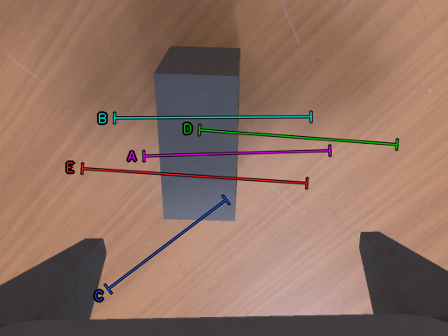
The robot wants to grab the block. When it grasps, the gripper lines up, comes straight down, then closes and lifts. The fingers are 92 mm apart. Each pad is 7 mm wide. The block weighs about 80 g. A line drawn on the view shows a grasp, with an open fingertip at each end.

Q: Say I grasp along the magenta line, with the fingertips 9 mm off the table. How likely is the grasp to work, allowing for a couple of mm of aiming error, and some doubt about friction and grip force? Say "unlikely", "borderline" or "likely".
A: likely
